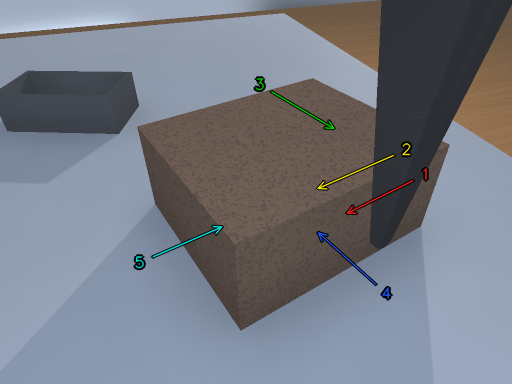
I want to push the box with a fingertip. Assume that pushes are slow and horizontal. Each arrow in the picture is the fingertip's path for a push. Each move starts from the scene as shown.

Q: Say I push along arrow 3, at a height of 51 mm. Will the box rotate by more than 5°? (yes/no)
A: yes

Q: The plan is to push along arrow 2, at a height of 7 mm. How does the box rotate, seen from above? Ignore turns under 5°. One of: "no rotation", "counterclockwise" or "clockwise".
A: no rotation

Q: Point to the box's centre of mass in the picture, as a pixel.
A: (284, 178)

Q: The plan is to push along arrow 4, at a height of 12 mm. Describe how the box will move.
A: It slides along with almost no turn.

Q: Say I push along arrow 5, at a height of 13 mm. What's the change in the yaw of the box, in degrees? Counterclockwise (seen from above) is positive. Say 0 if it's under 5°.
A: 0
